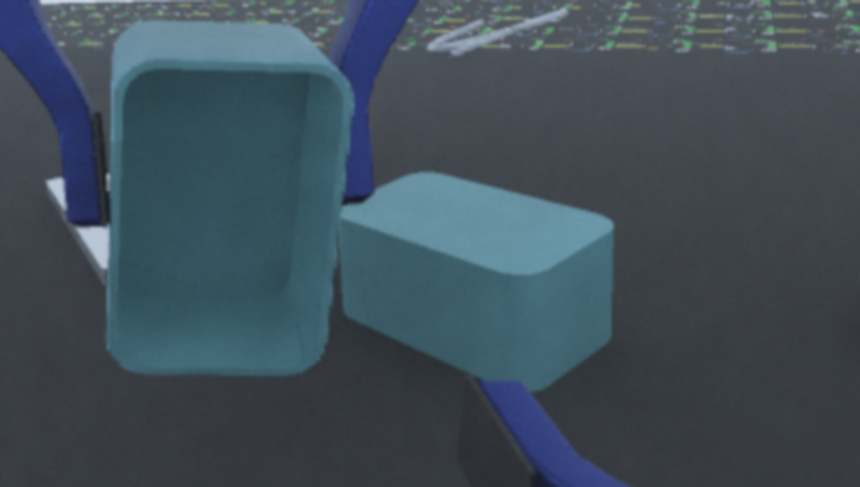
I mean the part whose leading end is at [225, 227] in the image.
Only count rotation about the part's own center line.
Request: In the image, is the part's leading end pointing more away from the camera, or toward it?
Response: Toward

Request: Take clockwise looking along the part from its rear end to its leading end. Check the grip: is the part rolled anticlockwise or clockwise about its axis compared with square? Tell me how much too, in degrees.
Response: 7° anticlockwise

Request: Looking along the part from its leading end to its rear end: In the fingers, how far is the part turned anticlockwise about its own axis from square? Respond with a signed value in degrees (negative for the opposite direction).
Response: -7

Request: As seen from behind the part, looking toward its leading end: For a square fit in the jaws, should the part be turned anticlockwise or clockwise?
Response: Clockwise
